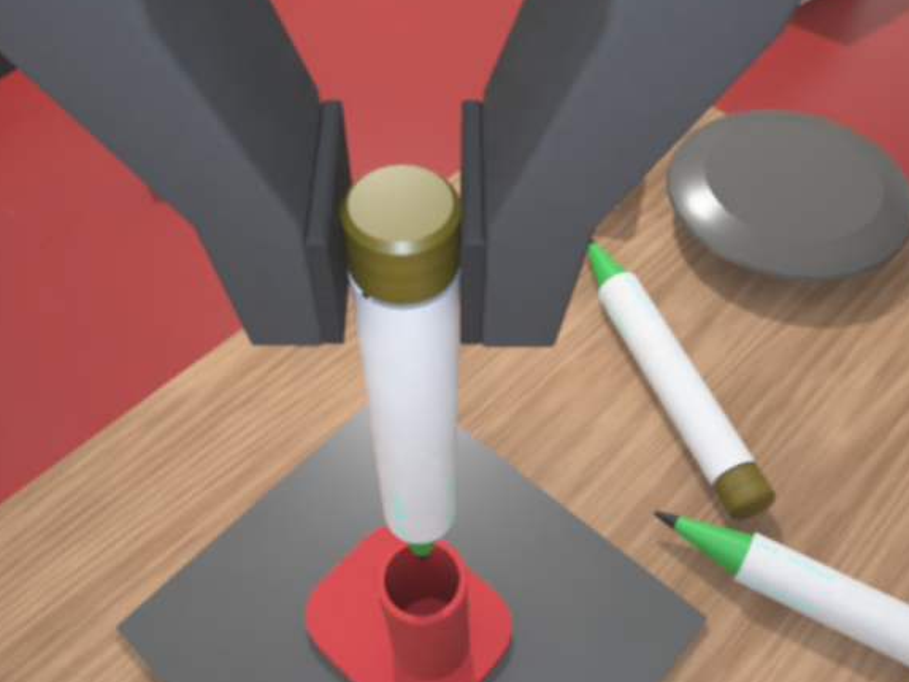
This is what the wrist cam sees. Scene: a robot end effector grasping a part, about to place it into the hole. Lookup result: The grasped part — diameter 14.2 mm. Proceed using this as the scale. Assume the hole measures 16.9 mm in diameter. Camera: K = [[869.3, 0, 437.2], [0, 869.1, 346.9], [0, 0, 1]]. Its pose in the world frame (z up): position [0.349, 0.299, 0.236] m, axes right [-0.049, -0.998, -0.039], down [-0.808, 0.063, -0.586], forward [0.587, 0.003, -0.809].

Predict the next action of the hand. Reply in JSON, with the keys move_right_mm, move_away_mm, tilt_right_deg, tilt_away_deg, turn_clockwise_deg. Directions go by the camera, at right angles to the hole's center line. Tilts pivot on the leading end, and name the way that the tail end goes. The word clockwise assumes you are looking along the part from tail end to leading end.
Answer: {"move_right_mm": -0.8, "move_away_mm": -4.3, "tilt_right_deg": -2, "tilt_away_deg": 2, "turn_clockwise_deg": 0}

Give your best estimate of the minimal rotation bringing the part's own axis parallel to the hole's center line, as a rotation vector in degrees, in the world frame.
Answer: [-2, 2, 0]

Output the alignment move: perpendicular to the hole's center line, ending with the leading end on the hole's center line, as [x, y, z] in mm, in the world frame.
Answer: [-4.4, 0.4, 0.0]

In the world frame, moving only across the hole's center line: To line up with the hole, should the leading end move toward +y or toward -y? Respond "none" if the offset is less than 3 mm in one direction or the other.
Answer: none
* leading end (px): (422, 557)
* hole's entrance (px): (421, 578)
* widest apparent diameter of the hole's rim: 76 px
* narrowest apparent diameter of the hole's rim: 73 px
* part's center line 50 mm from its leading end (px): (416, 454)
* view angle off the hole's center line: 21°
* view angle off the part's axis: 21°
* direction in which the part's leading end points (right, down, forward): [0.01, 0.56, 0.83]
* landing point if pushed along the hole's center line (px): (422, 559)
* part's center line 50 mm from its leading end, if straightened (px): (407, 446)
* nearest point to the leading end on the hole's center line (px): (421, 576)
